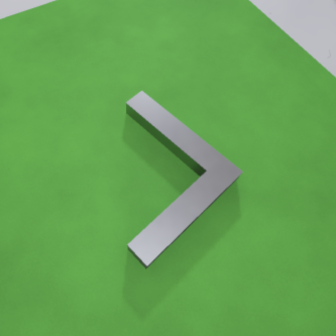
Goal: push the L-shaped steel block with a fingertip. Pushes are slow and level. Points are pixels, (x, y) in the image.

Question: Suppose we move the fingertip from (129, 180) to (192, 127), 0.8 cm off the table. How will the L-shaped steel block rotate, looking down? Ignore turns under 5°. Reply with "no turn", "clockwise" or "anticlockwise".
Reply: clockwise
